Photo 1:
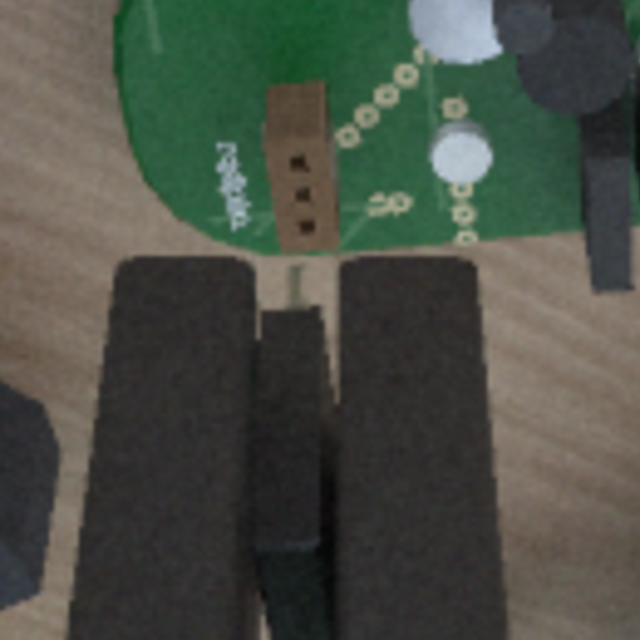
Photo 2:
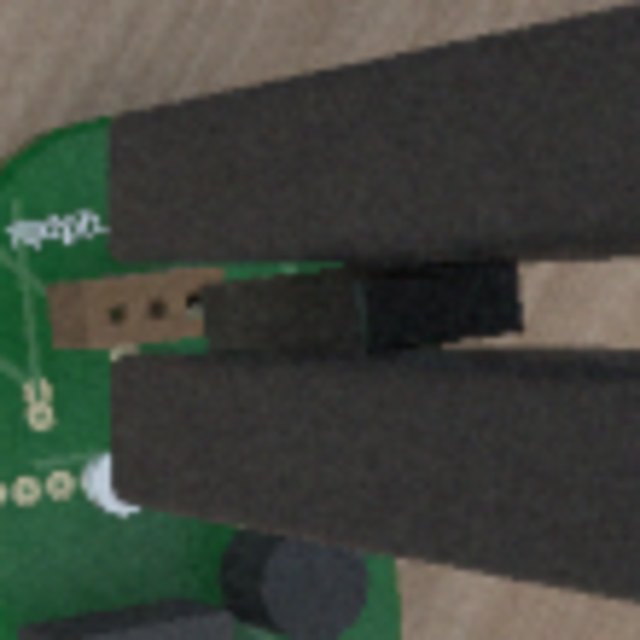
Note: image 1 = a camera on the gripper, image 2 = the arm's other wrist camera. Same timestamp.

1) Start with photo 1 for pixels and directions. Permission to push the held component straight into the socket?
Yes. It's lined up and straight, so guide it straight in.
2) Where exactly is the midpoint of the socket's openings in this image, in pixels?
[302, 196]
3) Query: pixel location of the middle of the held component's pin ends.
[301, 302]
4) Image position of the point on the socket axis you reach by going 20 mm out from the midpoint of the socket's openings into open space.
[298, 392]
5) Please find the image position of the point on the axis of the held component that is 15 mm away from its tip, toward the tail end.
[298, 468]
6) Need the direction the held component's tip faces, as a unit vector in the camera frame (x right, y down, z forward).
[0.00, -0.64, 0.77]
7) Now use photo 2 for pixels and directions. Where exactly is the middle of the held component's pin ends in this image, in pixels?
[234, 308]
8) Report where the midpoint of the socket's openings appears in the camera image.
[157, 308]
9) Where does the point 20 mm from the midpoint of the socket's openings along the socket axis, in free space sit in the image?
[295, 306]
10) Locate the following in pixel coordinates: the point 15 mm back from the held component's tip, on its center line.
[348, 307]
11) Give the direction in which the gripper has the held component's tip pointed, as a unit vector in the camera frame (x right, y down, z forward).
[-0.40, 0.00, 0.92]
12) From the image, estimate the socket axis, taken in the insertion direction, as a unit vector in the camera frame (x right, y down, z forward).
[-0.41, 0.00, 0.91]
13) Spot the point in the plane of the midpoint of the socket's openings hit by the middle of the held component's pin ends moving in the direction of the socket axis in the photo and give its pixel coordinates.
[159, 308]
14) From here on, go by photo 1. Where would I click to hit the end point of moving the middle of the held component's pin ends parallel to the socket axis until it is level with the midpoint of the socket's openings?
[303, 194]
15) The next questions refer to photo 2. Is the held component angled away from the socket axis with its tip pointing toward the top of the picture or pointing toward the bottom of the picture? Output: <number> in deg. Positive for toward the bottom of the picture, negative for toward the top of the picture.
0
